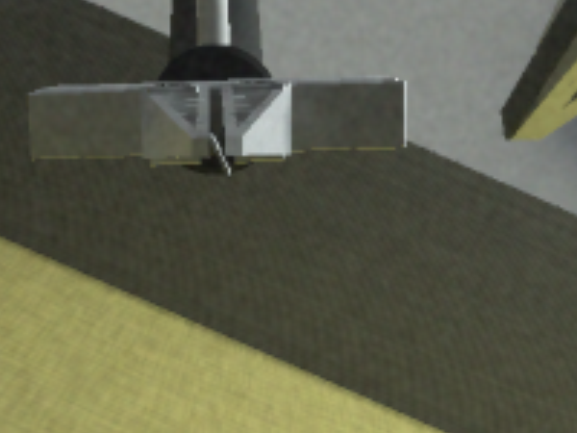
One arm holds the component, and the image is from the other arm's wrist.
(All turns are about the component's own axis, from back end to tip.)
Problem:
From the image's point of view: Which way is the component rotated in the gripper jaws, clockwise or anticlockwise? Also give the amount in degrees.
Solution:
anticlockwise, 23°

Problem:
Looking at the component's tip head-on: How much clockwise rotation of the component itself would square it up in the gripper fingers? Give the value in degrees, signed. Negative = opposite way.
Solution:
23

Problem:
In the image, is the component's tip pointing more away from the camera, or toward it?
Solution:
toward
